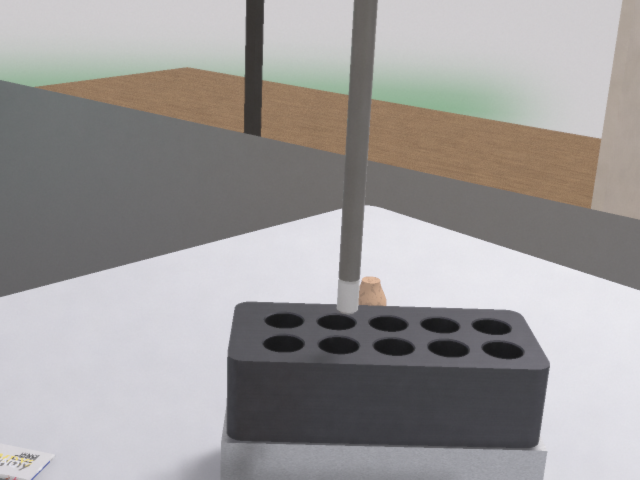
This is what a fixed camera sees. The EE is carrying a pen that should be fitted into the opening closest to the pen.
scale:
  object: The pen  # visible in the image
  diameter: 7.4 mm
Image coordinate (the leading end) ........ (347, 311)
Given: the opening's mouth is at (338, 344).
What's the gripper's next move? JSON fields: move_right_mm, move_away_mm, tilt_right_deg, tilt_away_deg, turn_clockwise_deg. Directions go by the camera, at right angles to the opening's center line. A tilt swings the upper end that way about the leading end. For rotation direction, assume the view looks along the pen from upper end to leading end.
{"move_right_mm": -2.3, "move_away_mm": 1.6, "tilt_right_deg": 0, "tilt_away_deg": 0, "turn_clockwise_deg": 0}

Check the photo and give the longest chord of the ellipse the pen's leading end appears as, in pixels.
16 px

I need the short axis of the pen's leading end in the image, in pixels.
6 px

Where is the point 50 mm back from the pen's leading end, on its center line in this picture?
(355, 171)

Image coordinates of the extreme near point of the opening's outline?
(338, 353)

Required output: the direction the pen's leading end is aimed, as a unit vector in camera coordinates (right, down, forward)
[-0.05, 0.94, 0.33]

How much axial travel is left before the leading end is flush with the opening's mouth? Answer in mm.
13.8 mm

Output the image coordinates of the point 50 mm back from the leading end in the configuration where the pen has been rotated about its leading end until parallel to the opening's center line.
(355, 171)

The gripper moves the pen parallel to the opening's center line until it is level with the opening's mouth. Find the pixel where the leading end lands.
(345, 347)
